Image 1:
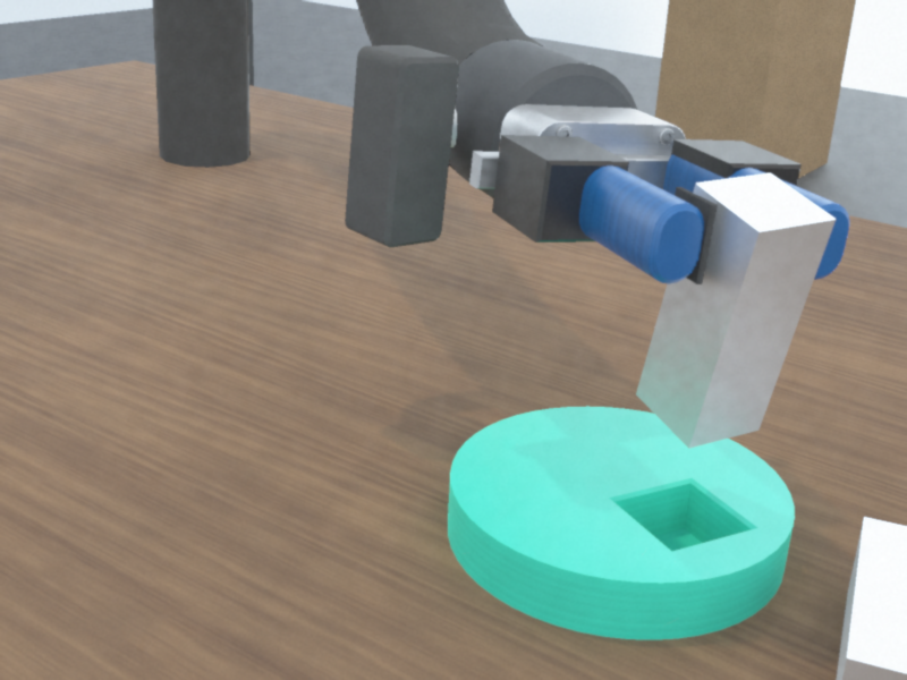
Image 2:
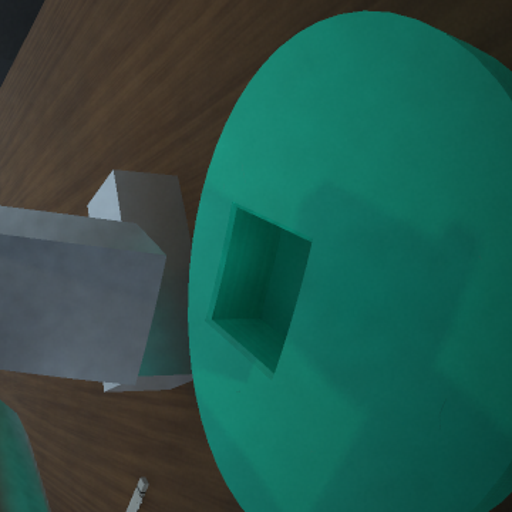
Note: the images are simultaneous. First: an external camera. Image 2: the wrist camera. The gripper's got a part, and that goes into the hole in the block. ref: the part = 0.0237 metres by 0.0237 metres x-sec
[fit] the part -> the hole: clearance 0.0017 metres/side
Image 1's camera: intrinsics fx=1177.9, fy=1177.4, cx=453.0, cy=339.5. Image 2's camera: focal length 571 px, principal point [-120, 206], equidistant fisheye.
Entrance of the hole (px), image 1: [682, 512]
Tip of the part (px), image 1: [696, 412]
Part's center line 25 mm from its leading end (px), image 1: [721, 335]
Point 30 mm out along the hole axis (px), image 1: [696, 415]
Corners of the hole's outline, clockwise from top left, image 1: [613, 498], [691, 480], [753, 526], [672, 548]
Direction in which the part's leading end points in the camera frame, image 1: [-0.14, 0.82, 0.56]
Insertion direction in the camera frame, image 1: [-0.05, 0.92, 0.40]
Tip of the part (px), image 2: [137, 298]
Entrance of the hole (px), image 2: [253, 285]
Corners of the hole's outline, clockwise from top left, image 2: [233, 206], [308, 242], [270, 374], [208, 319]
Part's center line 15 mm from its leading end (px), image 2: [60, 289]
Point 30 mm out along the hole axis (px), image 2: [131, 283]
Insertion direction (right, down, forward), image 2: [1.00, 0.07, 0.01]
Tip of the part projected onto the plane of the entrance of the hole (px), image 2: [257, 300]
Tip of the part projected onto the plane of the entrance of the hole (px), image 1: [682, 506]
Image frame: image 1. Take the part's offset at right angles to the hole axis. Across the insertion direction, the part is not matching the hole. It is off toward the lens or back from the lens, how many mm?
Back from the lens, 3.4 mm.
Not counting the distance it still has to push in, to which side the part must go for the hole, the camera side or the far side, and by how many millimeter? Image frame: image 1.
To the camera side, 3.4 mm.
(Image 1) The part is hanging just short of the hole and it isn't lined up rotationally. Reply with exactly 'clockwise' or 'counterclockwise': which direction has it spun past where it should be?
counterclockwise
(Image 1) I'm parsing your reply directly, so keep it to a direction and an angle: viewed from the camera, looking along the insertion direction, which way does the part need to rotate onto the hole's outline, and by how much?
clockwise 1.7°
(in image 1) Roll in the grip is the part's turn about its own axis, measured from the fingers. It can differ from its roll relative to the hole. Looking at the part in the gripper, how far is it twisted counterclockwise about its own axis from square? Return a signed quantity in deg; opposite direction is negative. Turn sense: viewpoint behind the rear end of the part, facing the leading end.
8.1
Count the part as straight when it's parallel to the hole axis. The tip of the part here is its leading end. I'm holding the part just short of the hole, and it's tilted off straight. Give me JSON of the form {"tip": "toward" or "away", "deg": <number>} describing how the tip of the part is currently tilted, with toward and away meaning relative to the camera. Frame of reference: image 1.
{"tip": "away", "deg": 9.6}
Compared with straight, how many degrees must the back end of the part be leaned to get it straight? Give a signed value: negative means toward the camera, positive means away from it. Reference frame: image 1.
+9.6°
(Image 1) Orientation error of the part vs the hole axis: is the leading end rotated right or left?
Left
